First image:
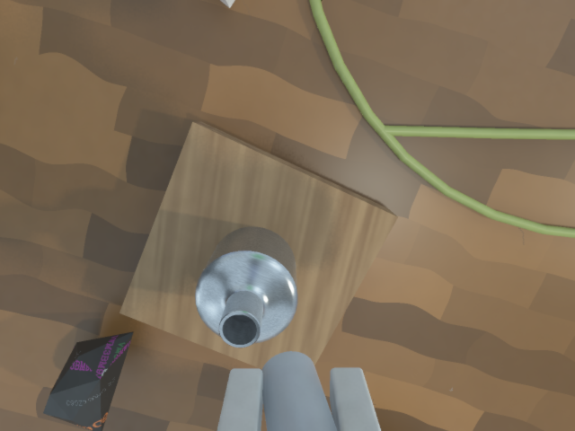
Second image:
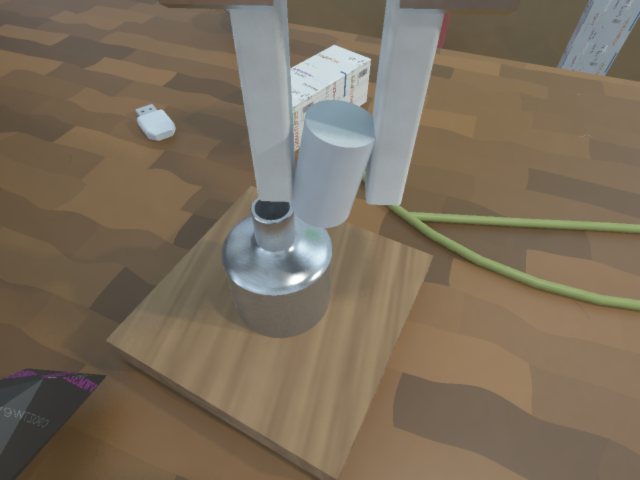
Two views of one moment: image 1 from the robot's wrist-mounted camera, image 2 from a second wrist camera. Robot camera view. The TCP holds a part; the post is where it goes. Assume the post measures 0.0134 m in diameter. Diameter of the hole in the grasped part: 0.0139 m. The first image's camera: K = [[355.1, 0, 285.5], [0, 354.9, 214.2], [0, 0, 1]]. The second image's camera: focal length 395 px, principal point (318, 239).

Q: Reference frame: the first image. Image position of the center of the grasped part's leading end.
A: (287, 374)
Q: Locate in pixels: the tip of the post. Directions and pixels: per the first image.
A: (239, 329)
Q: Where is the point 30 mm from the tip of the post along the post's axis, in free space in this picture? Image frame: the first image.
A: (223, 402)
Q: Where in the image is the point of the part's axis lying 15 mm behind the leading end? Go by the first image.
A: (297, 416)
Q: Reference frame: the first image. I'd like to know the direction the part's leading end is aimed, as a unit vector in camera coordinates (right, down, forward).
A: [-0.17, -0.29, 0.94]
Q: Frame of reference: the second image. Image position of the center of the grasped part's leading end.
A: (320, 204)
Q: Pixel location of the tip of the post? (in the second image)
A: (272, 207)
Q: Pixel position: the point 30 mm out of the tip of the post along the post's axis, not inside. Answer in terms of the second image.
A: (261, 122)
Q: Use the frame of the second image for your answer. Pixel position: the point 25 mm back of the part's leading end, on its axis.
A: (339, 131)
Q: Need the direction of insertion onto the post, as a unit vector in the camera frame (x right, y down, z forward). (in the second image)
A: [0.00, 0.64, 0.77]
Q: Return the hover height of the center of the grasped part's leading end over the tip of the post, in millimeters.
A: 10.2 mm
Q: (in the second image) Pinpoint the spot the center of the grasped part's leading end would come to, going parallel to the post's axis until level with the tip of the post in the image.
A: (320, 229)
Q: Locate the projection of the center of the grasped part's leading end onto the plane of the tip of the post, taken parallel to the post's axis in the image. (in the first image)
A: (287, 352)
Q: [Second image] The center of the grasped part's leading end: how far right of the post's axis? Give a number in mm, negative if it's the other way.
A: 14.1
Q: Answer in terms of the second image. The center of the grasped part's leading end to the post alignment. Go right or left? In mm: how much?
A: left, 14.1 mm
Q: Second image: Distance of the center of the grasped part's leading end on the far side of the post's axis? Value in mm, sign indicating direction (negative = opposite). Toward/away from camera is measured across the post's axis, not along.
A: -10.2
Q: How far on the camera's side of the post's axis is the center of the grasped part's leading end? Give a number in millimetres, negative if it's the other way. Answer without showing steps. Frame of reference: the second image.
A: 10.2
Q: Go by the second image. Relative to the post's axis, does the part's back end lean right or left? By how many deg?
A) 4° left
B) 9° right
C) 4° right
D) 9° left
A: B
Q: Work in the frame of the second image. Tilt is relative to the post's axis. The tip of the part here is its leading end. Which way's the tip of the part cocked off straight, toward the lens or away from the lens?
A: Away
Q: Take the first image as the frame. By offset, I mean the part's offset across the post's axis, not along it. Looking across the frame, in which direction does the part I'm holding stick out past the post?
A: To the right.
